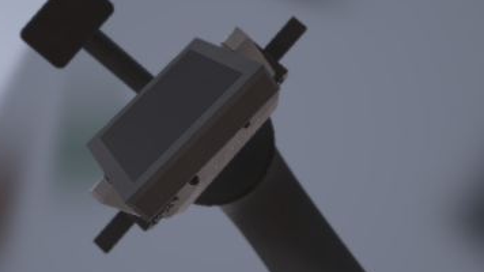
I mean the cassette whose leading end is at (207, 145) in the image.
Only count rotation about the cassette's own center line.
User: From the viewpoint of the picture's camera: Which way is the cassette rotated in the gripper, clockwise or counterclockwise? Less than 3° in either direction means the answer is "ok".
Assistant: Clockwise
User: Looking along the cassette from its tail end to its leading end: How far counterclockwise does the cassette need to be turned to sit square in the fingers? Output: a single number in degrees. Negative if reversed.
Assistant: -6
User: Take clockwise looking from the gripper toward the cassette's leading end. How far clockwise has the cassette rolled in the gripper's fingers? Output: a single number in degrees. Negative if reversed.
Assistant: -6
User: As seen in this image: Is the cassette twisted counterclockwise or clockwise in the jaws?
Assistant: Clockwise
